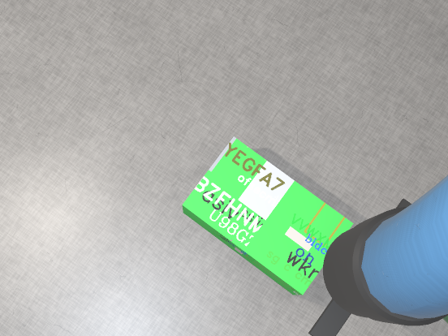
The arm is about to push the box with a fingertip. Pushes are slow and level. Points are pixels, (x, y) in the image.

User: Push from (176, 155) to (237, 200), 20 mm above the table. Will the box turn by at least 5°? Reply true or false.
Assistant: false
